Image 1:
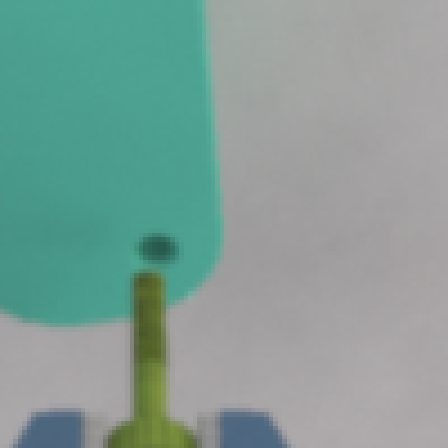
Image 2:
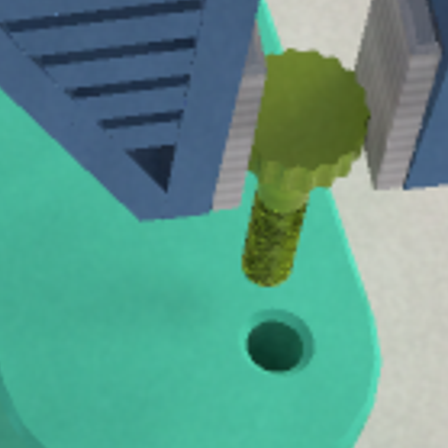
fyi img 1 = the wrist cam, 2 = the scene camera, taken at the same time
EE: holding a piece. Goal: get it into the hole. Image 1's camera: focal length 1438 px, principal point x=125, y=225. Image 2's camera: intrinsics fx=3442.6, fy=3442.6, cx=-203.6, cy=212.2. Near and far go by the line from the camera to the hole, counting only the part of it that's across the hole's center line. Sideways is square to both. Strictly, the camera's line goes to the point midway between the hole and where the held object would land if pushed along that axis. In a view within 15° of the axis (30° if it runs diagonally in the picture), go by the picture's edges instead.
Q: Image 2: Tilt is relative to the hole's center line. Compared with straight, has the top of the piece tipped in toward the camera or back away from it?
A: It has tipped 5 degrees in toward the camera.

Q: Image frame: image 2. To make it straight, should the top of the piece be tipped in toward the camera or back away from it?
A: It should be tipped 5 degrees back away from the camera.

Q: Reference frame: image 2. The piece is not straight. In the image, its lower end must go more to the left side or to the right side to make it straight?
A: left

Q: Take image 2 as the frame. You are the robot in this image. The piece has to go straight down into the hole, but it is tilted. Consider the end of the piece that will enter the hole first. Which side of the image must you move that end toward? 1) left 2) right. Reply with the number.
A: 1

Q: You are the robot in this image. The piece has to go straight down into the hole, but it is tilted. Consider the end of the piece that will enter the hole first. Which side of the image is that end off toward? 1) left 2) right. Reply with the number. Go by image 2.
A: 2

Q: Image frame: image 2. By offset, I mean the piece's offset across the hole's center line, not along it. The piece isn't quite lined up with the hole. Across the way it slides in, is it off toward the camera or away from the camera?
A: away

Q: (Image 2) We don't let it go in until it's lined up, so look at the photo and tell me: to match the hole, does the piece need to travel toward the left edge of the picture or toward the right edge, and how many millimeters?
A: Toward the right edge, 2.9 mm

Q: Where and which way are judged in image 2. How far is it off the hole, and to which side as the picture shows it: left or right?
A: 2.9 mm to the left

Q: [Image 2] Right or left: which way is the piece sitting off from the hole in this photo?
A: left
